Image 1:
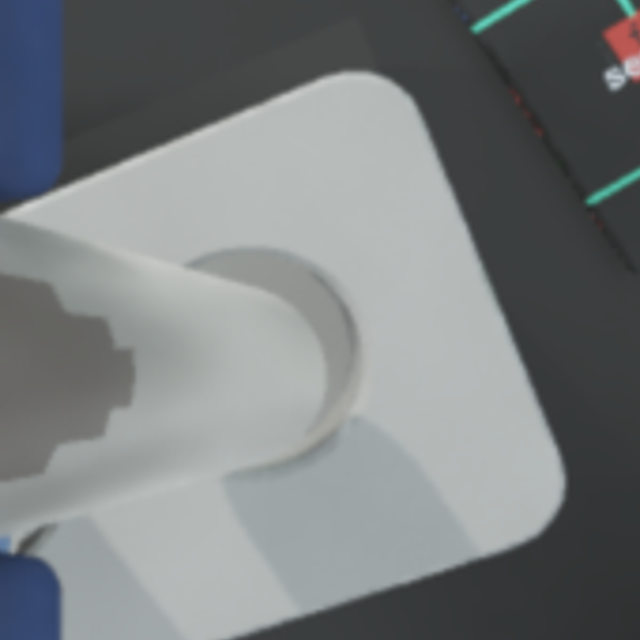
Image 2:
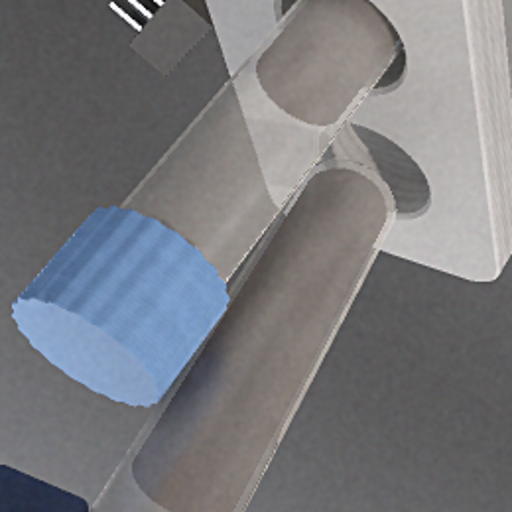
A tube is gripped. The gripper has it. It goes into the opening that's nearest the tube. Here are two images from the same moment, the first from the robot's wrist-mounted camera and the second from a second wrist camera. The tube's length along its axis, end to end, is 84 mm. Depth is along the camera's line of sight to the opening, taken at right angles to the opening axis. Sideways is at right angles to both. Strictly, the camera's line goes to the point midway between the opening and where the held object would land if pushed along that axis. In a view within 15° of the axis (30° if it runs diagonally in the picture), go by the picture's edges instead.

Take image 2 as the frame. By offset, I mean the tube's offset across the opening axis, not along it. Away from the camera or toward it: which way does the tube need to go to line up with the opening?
away
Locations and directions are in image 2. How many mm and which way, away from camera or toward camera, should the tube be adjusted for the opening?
1 mm away from the camera.
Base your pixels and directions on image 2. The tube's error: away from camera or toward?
Toward the camera.
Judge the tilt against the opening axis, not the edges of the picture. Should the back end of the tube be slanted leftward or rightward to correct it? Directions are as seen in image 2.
It should be slanted leftward.
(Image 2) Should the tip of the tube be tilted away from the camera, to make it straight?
No
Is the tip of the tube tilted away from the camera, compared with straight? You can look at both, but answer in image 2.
Yes
